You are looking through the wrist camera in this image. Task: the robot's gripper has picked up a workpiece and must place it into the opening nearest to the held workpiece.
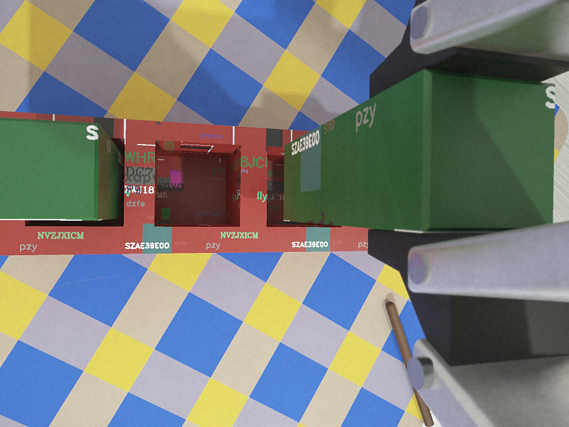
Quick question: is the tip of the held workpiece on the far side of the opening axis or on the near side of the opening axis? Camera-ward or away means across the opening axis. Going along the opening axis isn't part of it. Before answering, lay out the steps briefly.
Tip at (318, 184), opening at (305, 187)
Gap along the axis ≈ 19.7 mm
Pushed straight in, it lands at (301, 187)
Its miss has a component of 4.0 px to the near side
Scale that way ≈ 2.44 px/mm
Offset = 4.0 / 2.44 = 1.6 mm
Final answer: Near side
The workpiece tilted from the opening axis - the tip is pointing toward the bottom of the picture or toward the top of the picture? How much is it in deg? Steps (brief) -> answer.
Tip at (318, 184)
50 mm back along its center line: (391, 172)
If it were straight, that would be at (391, 170)
The difference has a component of 1.0 px toward the bottom of the picture
At about 4.29 px/mm, that's 1.0 / 4.29 = 0.2 mm
Its back end leans asin(0.2 / 50) = 0° that way
Final answer: 0°
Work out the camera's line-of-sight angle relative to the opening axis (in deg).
18
